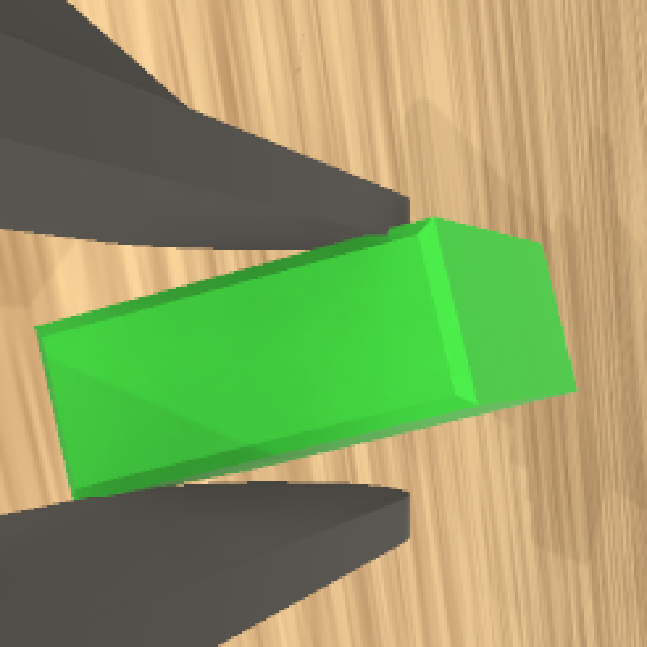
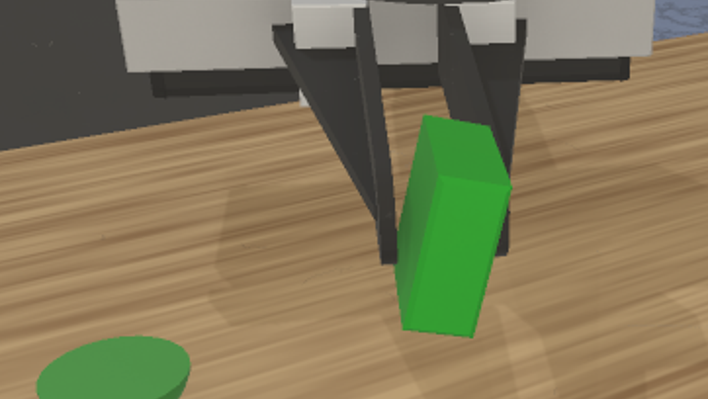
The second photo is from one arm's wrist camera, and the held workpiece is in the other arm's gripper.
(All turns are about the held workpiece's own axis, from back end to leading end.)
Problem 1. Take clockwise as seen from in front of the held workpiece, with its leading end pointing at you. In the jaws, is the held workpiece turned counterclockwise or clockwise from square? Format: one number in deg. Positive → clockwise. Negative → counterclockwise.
14
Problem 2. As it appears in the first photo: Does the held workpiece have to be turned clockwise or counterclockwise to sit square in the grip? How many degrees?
14° clockwise
